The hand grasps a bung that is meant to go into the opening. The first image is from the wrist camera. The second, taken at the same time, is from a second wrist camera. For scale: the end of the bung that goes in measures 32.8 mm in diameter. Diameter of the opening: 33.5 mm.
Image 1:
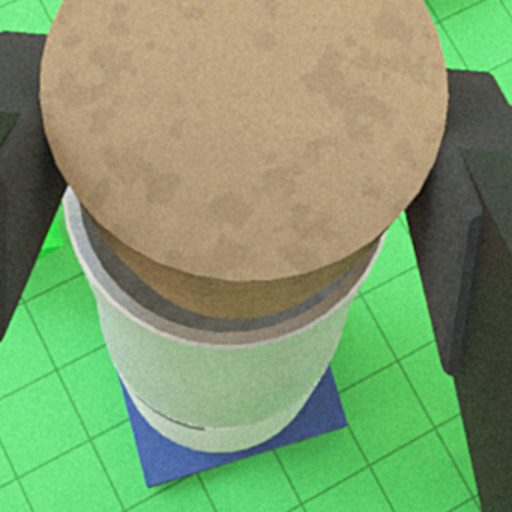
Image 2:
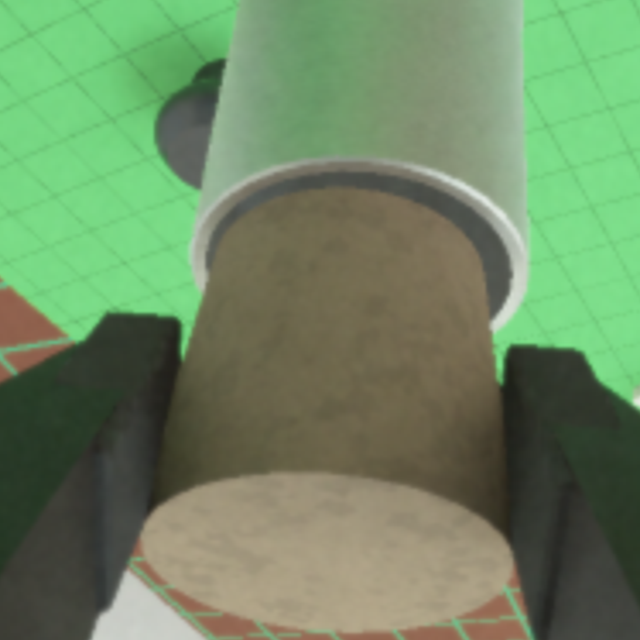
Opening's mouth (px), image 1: x=229, y=183
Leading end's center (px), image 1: x=238, y=188
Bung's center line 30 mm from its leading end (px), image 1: x=246, y=93
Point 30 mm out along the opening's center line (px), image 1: x=235, y=88
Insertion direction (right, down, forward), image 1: [-0.10, 0.31, 0.95]
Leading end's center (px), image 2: x=348, y=279
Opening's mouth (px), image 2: x=358, y=276
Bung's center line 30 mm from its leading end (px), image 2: x=328, y=532
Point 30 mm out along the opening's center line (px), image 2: x=339, y=527
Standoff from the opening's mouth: 1.1 mm
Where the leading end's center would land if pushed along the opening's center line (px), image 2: x=349, y=271
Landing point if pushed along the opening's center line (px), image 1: x=238, y=191
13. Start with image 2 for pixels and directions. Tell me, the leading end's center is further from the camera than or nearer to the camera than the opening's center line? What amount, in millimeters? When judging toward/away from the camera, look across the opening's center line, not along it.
Nearer, 0.9 mm
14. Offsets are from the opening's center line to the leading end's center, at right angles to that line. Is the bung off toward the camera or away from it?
toward
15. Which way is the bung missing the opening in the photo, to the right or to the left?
It's missing it to the left.
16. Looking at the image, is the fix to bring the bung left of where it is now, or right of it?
The fix is to bring it right.
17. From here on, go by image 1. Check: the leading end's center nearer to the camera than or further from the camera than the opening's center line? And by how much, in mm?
Nearer, 0.9 mm
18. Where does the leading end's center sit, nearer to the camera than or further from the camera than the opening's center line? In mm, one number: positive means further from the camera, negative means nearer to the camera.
-0.9
